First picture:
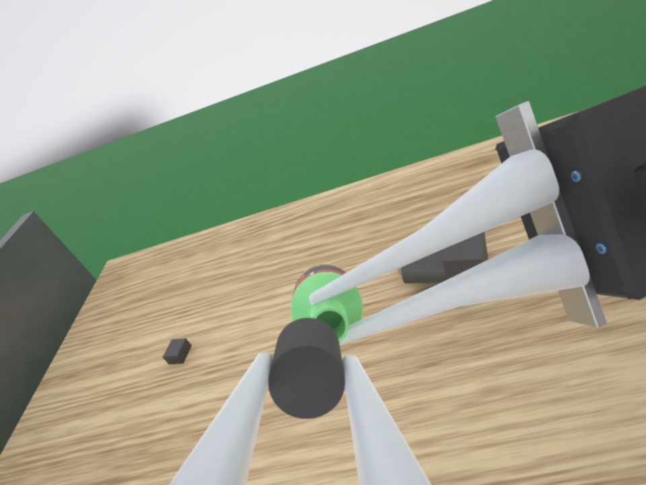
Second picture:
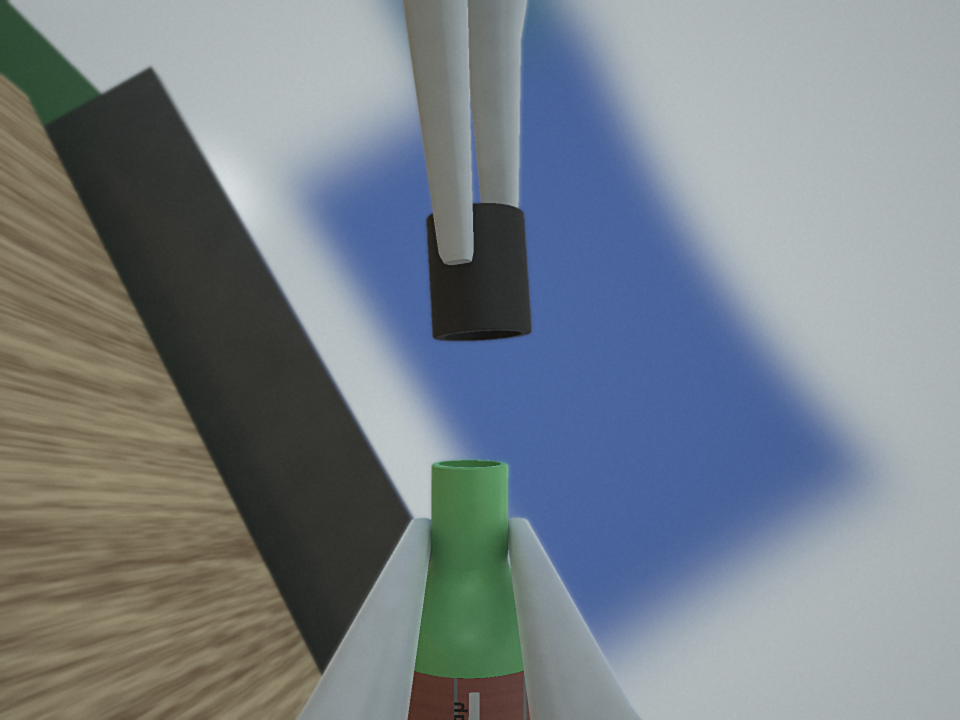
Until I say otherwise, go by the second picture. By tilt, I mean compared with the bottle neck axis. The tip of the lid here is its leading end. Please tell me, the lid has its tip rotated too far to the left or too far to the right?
Too far to the right.
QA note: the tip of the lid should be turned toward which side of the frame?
Left
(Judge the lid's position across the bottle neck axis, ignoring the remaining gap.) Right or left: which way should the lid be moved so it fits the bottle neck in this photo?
left
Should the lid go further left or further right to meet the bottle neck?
left
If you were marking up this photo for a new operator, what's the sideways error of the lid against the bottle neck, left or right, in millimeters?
Right, 2.6 mm
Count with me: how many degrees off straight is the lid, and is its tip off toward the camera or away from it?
2 degrees, toward the camera.
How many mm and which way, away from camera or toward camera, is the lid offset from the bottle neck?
8.0 mm away from the camera.
